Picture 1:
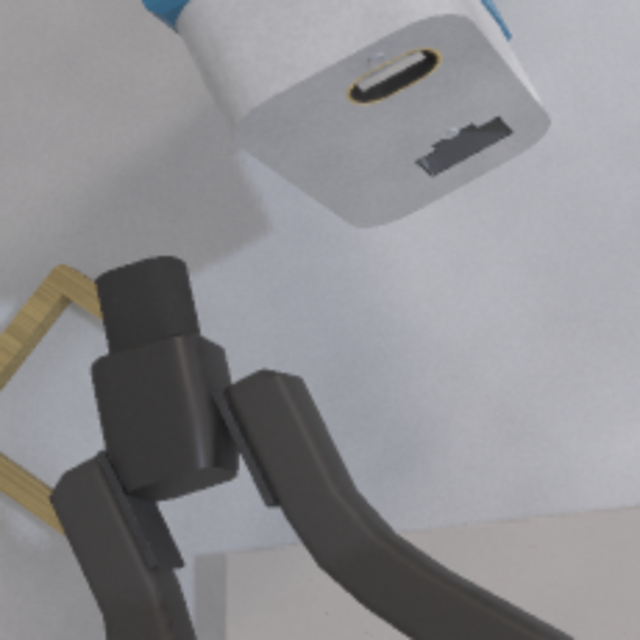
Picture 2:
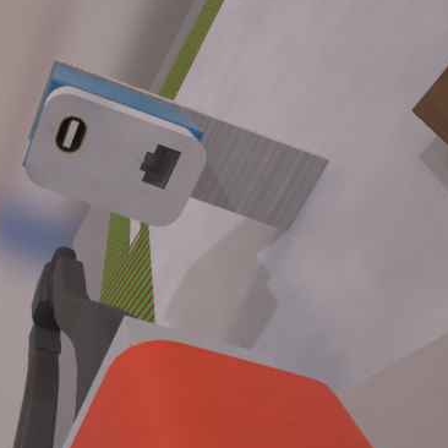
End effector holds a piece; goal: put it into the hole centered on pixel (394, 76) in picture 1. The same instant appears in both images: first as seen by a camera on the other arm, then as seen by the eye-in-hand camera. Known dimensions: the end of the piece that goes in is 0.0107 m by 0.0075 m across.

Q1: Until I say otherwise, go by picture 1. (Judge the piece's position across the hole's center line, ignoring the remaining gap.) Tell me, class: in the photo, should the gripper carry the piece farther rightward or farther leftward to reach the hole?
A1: It should carry it farther rightward.
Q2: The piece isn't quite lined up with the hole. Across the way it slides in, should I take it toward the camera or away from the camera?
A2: toward
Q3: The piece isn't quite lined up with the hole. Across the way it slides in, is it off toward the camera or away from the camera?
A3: away
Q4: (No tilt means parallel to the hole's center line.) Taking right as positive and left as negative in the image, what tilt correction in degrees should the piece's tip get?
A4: -12°
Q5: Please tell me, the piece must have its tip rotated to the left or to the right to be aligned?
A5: To the left.
